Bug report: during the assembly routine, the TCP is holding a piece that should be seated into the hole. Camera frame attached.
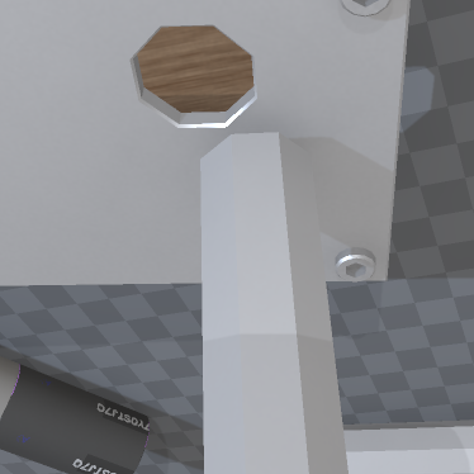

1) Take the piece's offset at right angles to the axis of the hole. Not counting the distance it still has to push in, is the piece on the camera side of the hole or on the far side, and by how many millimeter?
On the far side, 11 mm.
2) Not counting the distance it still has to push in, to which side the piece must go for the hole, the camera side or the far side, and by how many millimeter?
To the camera side, 11 mm.
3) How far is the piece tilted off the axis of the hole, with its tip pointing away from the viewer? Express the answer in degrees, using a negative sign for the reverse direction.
-4.3
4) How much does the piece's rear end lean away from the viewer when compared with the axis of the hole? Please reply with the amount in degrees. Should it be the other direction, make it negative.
4.3
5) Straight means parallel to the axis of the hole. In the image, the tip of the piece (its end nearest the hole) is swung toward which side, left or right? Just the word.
left
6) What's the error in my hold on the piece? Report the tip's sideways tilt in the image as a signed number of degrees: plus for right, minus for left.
-5.5°
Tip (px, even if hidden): (255, 166)
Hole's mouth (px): (194, 79)
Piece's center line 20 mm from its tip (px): (263, 284)
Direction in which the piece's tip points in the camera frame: [-0.07, -0.81, 0.58]
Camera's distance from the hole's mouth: 11.1 cm
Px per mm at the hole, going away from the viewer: 6.3
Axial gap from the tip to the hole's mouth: 3 mm
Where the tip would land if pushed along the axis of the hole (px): (256, 150)
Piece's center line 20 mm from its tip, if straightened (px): (249, 275)
